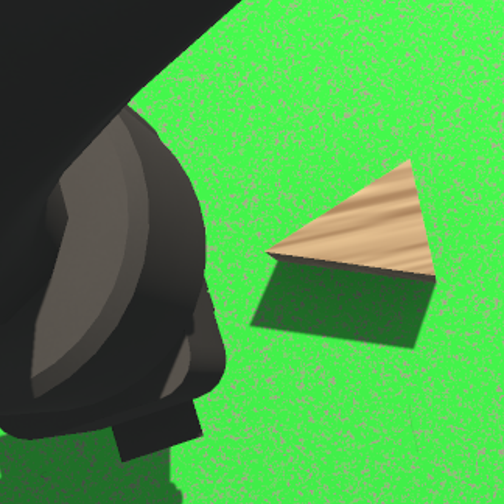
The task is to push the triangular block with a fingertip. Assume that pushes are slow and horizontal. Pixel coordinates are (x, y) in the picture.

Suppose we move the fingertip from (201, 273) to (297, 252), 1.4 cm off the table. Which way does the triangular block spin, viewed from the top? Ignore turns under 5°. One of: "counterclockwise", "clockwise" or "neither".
neither
